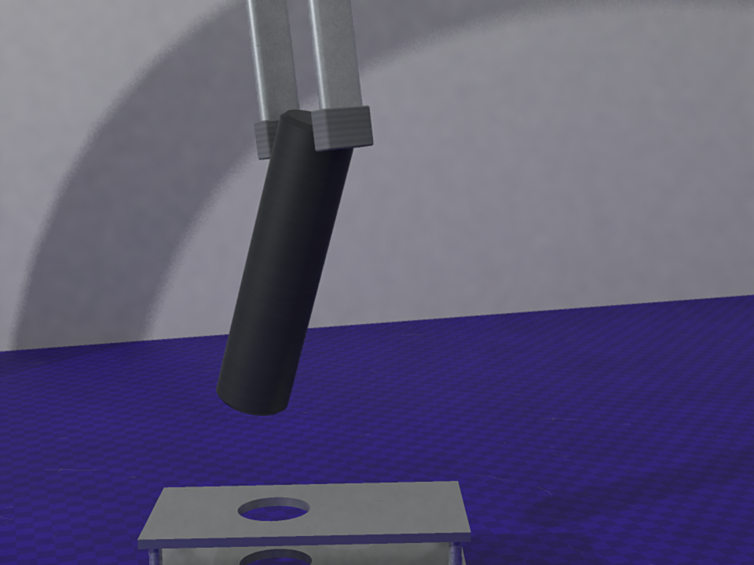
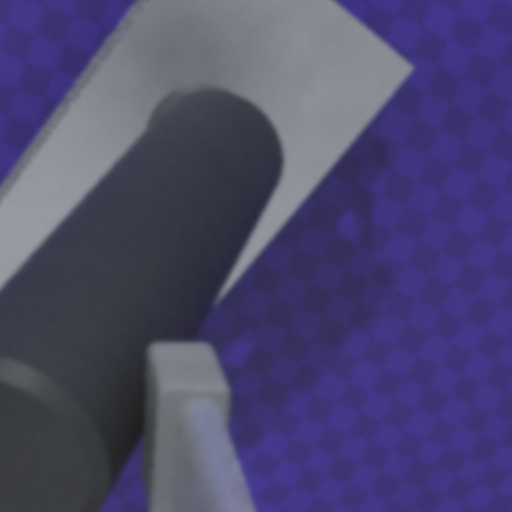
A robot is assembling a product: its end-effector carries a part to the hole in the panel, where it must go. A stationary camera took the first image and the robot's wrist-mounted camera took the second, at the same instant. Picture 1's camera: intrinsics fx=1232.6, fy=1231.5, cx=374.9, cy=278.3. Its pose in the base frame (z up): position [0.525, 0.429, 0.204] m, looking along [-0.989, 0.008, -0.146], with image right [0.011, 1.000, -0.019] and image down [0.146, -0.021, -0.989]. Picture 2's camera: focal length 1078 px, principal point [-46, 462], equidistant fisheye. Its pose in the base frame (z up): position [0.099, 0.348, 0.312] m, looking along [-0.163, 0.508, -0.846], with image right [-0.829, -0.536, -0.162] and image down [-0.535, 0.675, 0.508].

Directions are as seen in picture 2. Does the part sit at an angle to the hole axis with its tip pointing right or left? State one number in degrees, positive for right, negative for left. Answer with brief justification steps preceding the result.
Tip at [218, 151]
50 mm back along its center line: [150, 247]
If it were straight, that would be at [238, 223]
The difference has a component of 83.7 px left
At about 5.8 px/mm, that's 83.7 / 5.8 = 14.4 mm
Its tail end leans asin(14.4 / 50) = 17° that way, so its tip points right
=> 17
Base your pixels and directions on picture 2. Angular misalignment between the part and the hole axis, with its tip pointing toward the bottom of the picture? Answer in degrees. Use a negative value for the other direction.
-7
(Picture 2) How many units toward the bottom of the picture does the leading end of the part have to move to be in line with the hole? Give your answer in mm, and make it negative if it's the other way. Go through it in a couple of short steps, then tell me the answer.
Tip at [218, 151], hole at [202, 139]
Gap along the axis ≈ 45.8 mm
Pushed straight in, it lands at [206, 107]
Its miss has a component of 32.0 px toward the top of the picture
Scale that way ≈ 3.8 px/mm
Offset = 32.0 / 3.8 = 8.4 mm
=> 8.4
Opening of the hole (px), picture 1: [274, 508]
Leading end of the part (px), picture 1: [251, 400]
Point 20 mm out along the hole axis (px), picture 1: [272, 460]
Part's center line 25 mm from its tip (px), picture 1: [265, 343]
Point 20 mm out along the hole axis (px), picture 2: [207, 158]
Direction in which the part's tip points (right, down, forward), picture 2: [0.44, -0.57, 0.70]
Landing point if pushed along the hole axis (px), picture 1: [255, 512]
